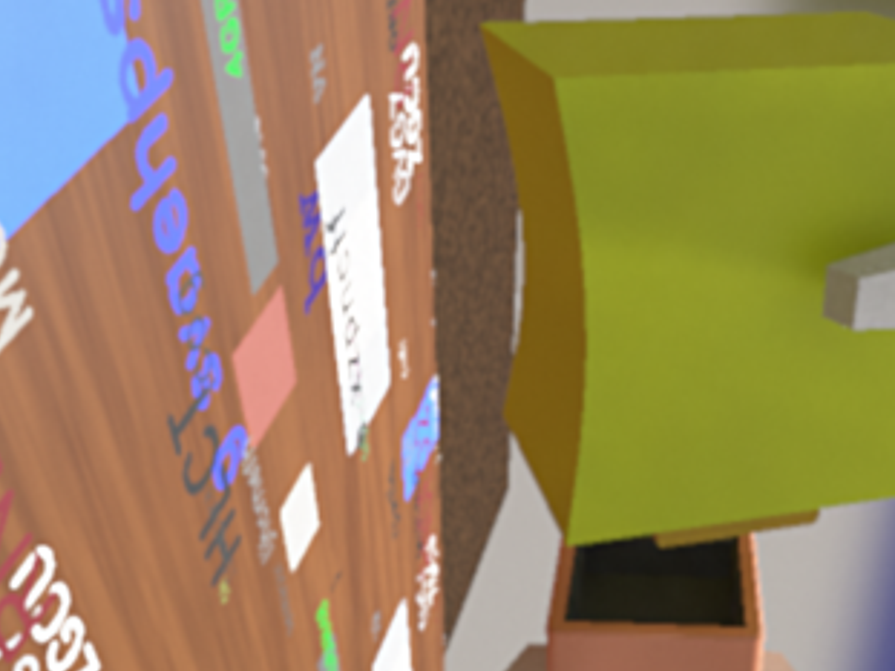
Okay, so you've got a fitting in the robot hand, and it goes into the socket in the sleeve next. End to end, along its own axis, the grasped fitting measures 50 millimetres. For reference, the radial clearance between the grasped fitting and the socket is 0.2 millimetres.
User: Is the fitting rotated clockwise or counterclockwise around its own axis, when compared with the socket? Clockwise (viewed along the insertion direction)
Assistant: Counterclockwise

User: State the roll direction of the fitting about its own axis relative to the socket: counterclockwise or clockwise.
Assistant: Counterclockwise

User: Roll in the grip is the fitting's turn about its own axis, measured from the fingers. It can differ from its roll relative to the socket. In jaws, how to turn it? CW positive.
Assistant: -16°

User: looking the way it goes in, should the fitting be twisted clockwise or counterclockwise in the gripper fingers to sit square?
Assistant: counterclockwise

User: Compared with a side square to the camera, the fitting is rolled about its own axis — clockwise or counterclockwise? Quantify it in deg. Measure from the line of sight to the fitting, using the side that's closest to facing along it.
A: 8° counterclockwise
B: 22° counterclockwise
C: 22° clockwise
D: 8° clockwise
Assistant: B
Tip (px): (709, 497)
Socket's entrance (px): (656, 575)
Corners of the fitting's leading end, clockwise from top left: (614, 472), (752, 454), (812, 524), (660, 547)
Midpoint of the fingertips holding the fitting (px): (715, 244)
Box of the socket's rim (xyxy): [571, 533, 738, 623]
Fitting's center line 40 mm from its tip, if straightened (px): (731, 145)
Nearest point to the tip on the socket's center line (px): (659, 496)
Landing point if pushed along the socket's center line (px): (704, 576)
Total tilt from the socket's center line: 0°
